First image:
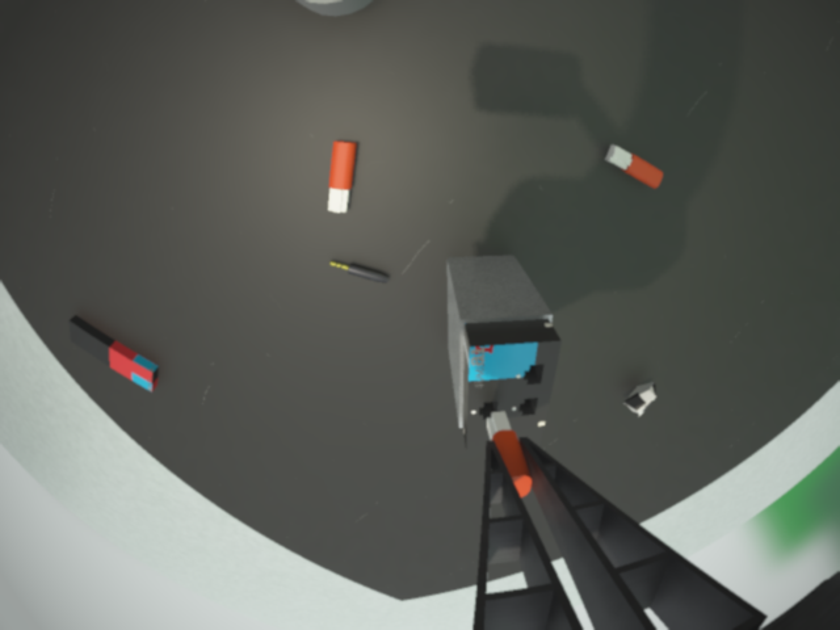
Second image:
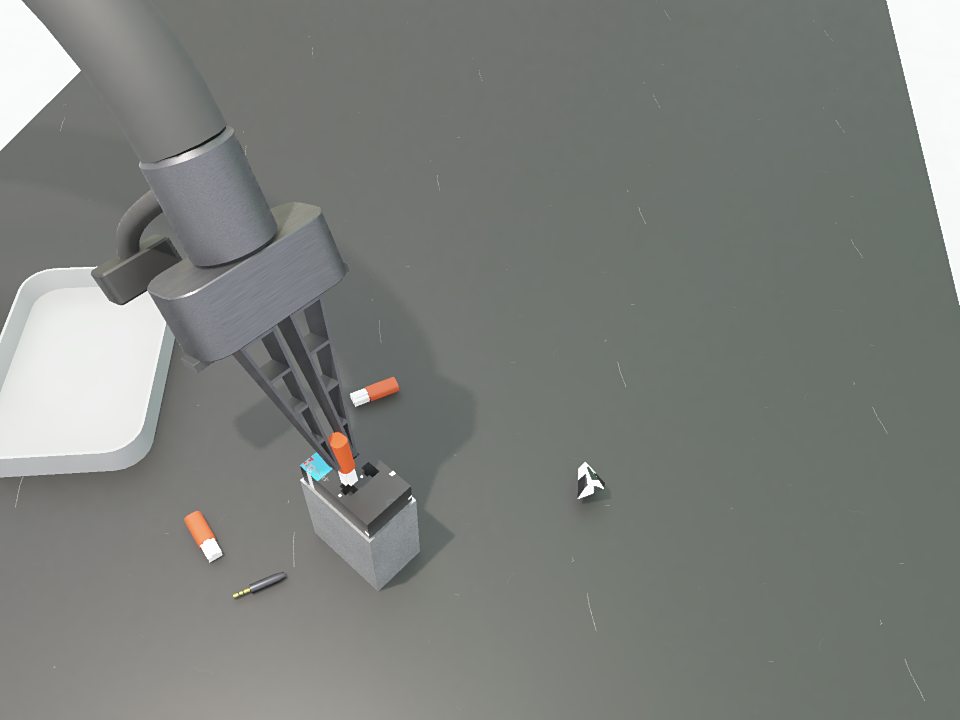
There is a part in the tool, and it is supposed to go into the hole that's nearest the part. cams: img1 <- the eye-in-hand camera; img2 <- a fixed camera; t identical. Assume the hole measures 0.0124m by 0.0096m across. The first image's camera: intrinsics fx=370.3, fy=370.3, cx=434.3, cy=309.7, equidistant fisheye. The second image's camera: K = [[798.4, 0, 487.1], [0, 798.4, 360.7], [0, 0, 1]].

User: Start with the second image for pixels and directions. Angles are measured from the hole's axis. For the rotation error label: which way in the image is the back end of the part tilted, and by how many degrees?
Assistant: Left, 4°

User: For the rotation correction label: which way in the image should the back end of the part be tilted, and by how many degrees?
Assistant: Right, 4°

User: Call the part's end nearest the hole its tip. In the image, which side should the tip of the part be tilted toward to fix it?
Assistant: Left

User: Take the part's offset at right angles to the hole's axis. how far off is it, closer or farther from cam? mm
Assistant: farther, 2.0 mm

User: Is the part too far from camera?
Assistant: Yes

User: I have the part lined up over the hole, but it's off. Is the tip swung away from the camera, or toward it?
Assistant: Toward the camera.

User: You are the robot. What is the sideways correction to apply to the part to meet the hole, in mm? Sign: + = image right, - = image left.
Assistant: -1.5 mm

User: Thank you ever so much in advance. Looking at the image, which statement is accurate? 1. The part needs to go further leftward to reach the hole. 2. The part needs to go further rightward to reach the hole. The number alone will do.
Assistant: 1

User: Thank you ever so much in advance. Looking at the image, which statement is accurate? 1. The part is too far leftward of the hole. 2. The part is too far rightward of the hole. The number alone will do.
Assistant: 2
